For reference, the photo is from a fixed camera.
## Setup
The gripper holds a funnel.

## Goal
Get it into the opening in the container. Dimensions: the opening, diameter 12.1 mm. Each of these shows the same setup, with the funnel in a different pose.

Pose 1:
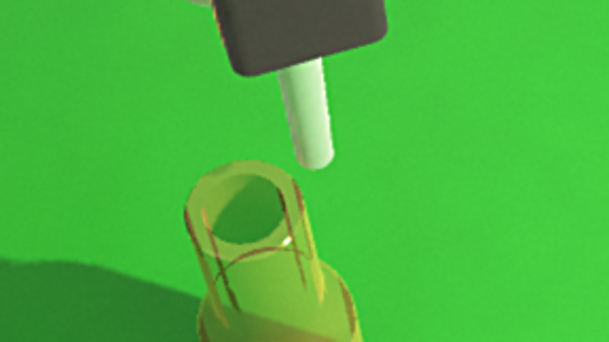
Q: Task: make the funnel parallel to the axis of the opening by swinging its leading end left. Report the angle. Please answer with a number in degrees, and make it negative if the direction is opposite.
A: -2
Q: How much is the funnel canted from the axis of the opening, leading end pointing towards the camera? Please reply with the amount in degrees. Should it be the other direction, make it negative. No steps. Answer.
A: 0

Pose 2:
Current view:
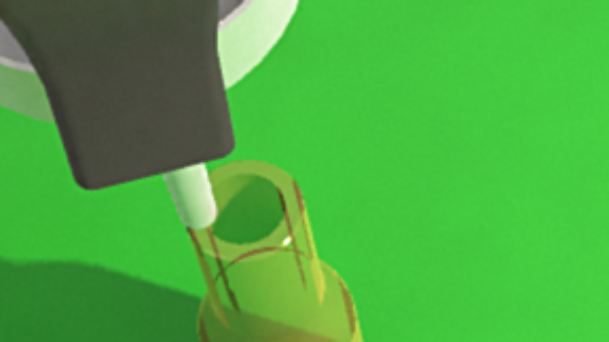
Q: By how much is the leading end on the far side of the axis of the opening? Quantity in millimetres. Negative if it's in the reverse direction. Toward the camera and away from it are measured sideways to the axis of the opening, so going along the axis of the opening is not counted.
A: -3.5
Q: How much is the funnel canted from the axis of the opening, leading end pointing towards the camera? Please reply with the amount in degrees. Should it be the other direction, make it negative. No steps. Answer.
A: -4
